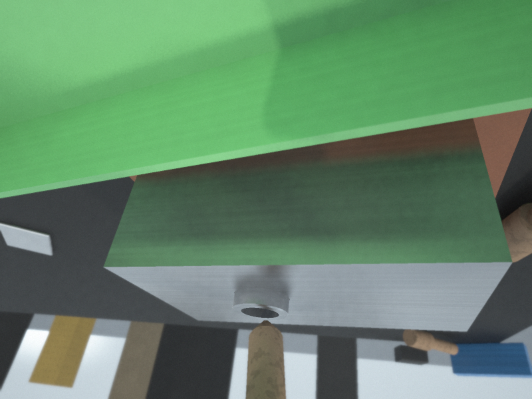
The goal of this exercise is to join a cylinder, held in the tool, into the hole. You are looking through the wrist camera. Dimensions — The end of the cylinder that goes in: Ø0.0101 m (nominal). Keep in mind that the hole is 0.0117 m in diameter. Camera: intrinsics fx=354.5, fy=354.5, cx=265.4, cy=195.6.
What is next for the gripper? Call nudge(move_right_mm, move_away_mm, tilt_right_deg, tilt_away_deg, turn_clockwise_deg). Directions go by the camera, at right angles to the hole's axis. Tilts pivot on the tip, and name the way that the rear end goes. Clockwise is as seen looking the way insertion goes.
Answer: nudge(-2.1, -4.3, -4, 32, 0)
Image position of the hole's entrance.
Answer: (260, 313)
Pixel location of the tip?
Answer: (265, 322)
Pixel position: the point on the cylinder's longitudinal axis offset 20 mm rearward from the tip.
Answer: (265, 380)
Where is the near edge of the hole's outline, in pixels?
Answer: (260, 308)
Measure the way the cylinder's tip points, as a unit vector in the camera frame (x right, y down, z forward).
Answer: [0.00, -0.44, 0.90]
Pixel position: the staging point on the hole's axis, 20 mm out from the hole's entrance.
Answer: (251, 387)
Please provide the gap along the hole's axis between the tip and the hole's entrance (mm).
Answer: 2 mm
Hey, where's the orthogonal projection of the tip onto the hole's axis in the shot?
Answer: (259, 318)
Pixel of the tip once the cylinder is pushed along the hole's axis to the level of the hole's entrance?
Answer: (266, 317)
